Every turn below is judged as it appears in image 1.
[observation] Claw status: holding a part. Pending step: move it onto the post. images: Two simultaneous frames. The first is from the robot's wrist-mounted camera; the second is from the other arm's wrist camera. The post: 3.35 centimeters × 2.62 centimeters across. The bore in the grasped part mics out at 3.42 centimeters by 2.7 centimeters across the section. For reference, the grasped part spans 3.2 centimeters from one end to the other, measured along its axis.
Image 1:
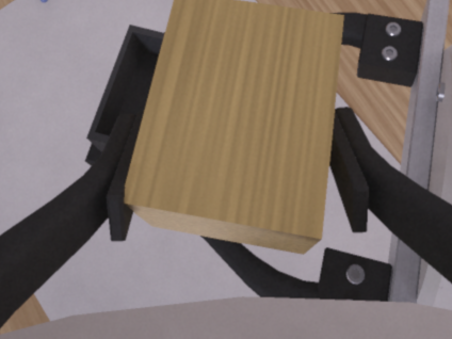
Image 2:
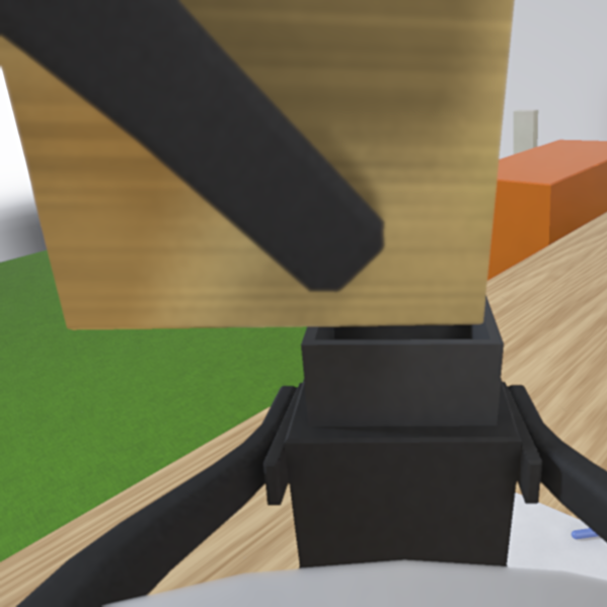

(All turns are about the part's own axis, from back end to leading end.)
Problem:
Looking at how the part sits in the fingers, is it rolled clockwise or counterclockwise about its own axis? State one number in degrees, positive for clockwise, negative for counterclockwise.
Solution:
12
